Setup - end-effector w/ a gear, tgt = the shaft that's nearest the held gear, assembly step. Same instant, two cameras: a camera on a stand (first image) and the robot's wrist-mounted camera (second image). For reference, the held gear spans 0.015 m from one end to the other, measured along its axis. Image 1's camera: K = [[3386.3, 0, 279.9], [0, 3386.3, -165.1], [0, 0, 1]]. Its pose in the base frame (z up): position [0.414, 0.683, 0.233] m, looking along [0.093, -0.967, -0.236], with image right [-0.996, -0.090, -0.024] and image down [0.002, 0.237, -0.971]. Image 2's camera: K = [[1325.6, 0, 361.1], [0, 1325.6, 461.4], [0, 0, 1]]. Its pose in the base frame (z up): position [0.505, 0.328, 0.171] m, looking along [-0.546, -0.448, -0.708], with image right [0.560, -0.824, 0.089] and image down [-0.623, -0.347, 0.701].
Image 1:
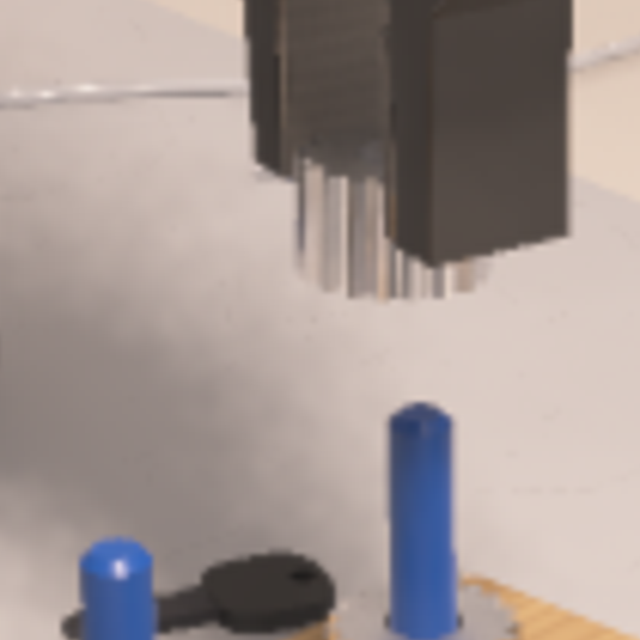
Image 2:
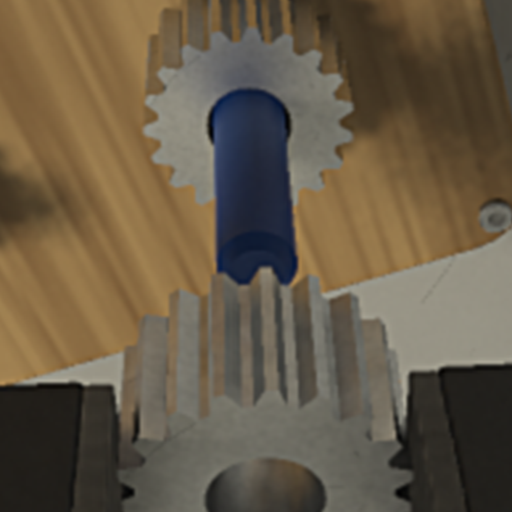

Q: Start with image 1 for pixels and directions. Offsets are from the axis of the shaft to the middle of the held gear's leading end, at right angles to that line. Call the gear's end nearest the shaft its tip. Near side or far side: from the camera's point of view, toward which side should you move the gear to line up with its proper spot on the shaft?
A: Far side
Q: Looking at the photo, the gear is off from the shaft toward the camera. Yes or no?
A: Yes
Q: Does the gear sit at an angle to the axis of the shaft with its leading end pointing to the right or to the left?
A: Left
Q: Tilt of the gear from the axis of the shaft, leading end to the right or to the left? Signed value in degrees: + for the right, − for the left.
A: -2
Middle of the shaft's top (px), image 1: (420, 412)
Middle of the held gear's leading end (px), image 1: (395, 267)
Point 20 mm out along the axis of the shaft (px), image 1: (417, 264)
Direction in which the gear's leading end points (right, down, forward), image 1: [-0.01, 0.97, 0.23]
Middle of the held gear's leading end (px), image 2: (260, 377)
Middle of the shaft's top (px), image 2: (257, 273)
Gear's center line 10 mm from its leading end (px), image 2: (264, 457)
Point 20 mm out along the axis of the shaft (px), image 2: (265, 403)
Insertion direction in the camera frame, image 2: [-0.09, -0.70, 0.71]
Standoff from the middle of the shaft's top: 20 mm
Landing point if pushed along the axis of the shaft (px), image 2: (253, 245)
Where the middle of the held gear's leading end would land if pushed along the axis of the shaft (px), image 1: (397, 418)
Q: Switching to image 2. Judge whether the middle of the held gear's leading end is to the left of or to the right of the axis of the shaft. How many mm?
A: 0 mm
